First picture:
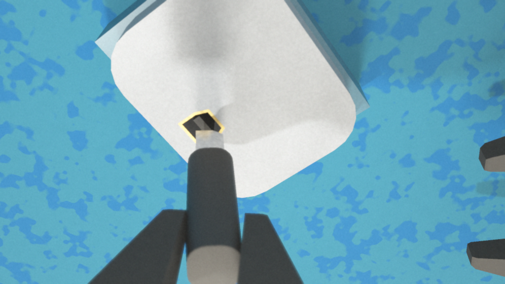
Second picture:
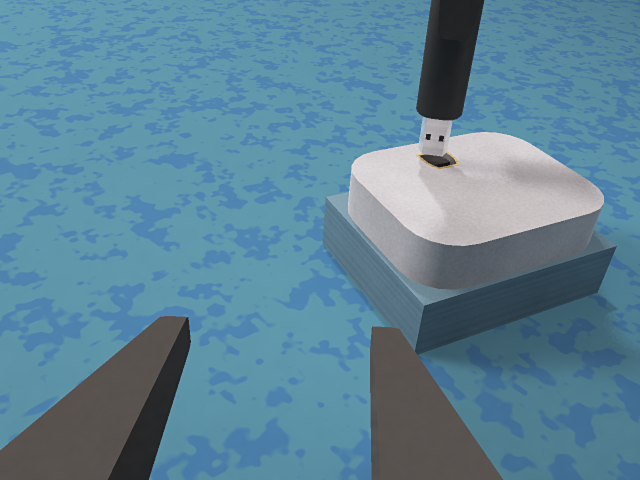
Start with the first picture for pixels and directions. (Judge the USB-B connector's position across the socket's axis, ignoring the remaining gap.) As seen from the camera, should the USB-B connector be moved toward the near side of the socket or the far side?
near

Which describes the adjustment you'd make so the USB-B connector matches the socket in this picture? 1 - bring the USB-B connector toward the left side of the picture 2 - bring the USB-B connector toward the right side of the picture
1

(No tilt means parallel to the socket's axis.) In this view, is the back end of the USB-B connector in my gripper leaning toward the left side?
No

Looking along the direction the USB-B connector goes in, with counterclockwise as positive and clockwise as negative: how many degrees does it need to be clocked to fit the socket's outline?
37.7°
